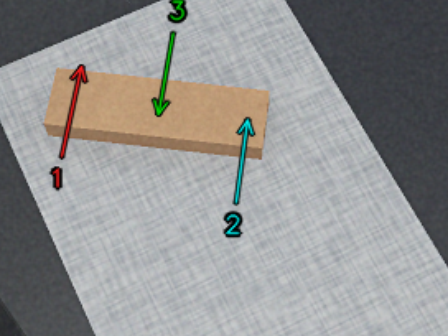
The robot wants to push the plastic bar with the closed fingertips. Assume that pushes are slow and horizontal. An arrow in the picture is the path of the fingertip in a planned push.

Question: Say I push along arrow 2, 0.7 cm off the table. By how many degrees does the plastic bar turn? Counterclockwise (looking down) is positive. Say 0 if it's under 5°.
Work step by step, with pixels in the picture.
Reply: The push goes from (236, 202) to (247, 120).
In the picture, it goes mostly up.
The center of mass is at (158, 113).
The push's line passes right of the center of mass.
Pushing up, right of the center of mass, turns it counterclockwise.
Answer: 23
